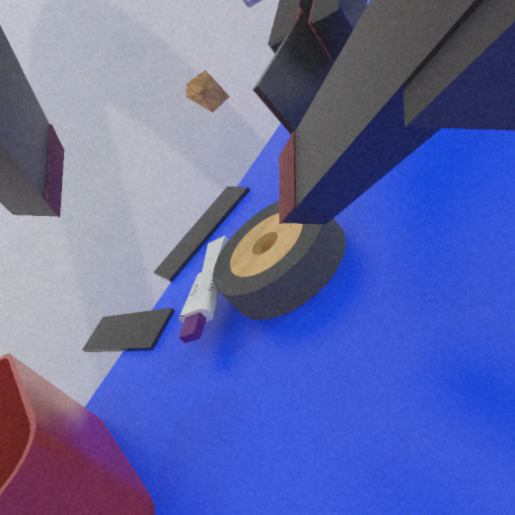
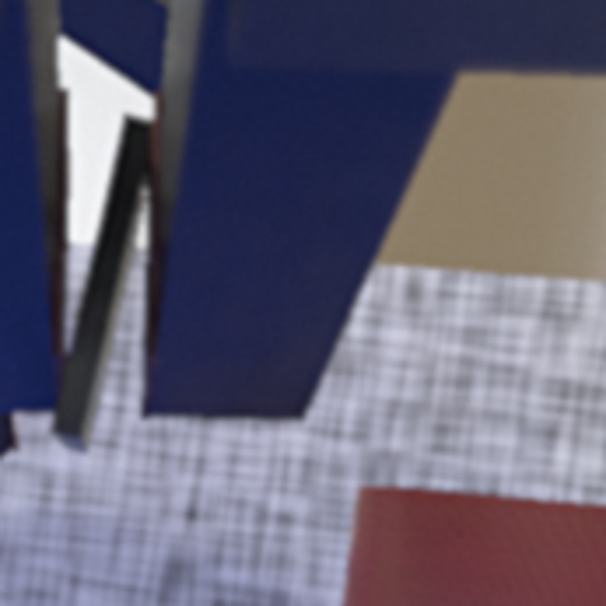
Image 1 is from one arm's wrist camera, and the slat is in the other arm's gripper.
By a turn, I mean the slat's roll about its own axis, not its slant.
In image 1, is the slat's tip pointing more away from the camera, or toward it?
toward

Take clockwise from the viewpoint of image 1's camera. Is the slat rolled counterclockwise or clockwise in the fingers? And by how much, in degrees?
counterclockwise, 12°

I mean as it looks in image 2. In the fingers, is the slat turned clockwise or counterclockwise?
clockwise

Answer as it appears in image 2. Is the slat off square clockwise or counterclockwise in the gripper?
clockwise

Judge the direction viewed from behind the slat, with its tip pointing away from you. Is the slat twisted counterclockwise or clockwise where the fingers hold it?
clockwise
